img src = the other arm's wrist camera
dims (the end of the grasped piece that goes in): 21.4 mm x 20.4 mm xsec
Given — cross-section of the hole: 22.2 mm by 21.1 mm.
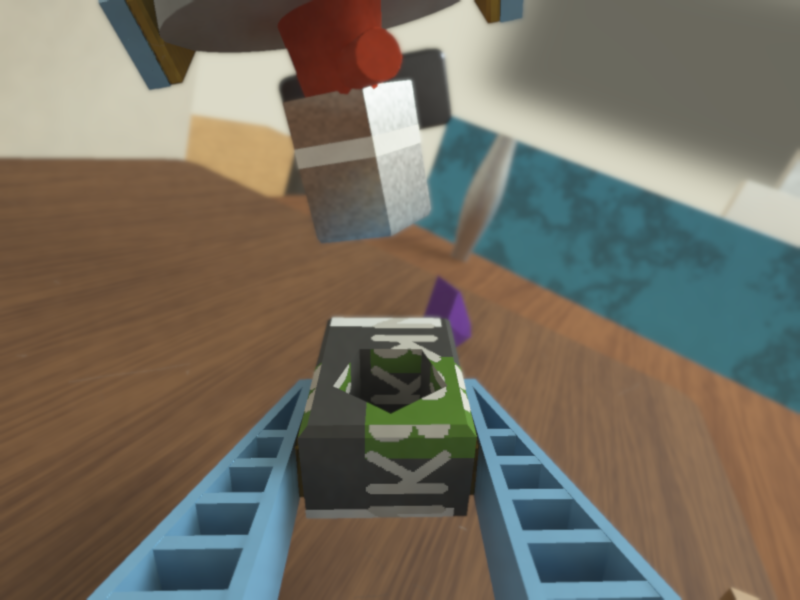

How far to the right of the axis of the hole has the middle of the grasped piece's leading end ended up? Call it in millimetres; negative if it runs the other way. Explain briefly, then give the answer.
Tip at [371, 225], hole at [390, 374]
Gap along the axis ≈ 29.4 mm
Pushed straight in, it lands at [373, 359]
Its miss has a component of 17.7 px left
Scale that way ≈ 4.86 px/mm
Offset = 17.7 / 4.86 = 3.6 mm
Answer: -3.6
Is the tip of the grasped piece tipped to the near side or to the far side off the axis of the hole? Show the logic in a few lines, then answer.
If it were straight, the grasped piece would be seen about 72° from end-on
It's seen about 77° from end-on
Its tail end leans 77 - 72 = 5° to the far side, so its tip points to the near side
Answer: near side
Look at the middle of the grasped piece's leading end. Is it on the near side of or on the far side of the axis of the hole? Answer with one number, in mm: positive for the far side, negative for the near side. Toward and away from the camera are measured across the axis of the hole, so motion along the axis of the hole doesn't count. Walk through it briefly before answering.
Tip at [371, 225], hole at [390, 374]
Gap along the axis ≈ 29.4 mm
Pushed straight in, it lands at [373, 359]
Its miss has a component of 15.3 px to the far side
Scale that way ≈ 2.84 px/mm
Offset = 15.3 / 2.84 = 5.4 mm
Answer: +5.4
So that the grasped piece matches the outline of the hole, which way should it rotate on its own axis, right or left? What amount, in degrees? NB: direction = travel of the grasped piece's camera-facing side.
left, 20 degrees
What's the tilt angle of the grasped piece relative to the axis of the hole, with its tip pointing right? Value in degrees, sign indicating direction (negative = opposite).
+11
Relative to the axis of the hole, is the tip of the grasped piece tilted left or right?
right
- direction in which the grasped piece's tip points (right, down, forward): [0.17, 0.91, 0.38]
